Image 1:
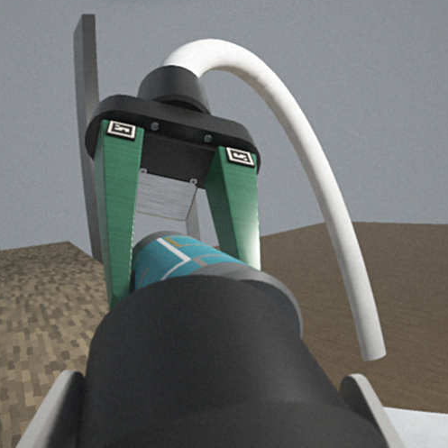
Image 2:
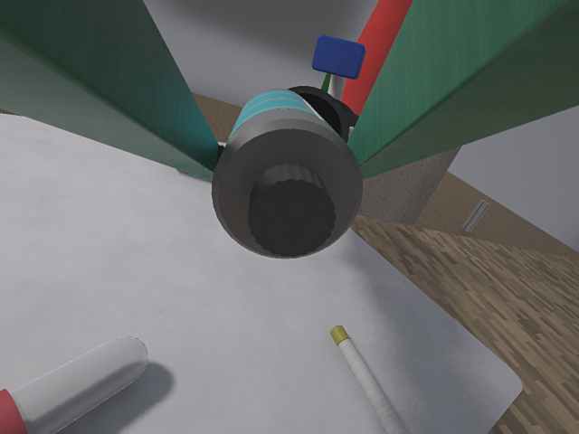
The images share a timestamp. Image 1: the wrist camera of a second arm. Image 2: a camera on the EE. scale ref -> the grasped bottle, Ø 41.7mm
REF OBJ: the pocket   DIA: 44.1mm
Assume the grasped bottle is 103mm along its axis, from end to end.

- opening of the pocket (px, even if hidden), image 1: (194, 368)
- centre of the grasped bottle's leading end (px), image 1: (240, 345)
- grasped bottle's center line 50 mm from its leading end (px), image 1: (189, 296)
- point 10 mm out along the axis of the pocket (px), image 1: (189, 345)
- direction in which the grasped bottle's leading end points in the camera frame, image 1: [0.35, 0.00, -0.94]
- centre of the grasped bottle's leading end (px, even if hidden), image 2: (277, 129)
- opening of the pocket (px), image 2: (302, 135)
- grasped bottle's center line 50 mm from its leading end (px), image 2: (281, 156)
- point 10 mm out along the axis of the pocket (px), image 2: (302, 134)
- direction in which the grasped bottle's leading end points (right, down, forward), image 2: [-0.07, -0.46, 0.89]
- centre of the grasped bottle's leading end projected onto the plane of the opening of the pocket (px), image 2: (278, 130)
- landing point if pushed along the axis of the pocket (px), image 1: (249, 365)

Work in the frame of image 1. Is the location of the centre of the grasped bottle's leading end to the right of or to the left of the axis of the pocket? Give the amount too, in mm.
right, 13.2 mm

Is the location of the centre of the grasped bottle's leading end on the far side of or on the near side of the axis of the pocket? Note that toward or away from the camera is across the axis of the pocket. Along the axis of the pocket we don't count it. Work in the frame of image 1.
far side

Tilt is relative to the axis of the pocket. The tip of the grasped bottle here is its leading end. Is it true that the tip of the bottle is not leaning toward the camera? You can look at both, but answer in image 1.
No

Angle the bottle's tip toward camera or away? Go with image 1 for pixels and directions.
away

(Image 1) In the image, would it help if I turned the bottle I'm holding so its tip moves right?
No

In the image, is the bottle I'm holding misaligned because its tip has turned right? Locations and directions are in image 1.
Yes

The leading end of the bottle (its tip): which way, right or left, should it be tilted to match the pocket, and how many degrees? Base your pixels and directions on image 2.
Right, 6.3°

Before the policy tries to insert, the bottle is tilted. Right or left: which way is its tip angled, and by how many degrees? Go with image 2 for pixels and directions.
Left, 6.3 degrees
